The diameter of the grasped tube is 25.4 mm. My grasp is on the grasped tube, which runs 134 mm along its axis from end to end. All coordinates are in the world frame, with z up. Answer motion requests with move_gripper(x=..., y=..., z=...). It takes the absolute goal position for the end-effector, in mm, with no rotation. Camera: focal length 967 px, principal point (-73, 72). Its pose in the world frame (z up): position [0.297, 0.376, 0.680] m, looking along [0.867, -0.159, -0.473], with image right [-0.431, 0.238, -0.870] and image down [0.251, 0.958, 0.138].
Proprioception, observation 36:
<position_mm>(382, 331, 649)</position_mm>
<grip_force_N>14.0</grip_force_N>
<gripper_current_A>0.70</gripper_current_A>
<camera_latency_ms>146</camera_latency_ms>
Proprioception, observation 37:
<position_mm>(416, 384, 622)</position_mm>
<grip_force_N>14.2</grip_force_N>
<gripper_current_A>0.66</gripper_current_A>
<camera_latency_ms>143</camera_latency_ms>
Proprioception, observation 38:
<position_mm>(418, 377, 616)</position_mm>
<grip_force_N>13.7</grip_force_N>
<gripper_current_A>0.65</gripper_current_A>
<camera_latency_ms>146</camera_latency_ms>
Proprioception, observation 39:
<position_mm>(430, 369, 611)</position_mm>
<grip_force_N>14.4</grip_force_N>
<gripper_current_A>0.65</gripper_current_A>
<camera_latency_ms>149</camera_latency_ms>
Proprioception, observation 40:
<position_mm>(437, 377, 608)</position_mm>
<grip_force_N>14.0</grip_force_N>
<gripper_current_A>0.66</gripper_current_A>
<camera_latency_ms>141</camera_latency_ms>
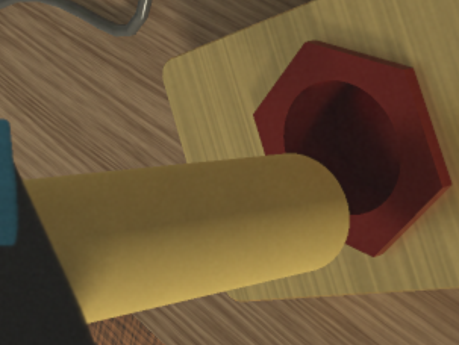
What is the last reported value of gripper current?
0.66 A

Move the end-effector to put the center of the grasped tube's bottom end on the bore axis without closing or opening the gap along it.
move_gripper(x=436, y=366, z=608)

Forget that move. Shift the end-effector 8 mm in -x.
move_gripper(x=429, y=377, z=608)
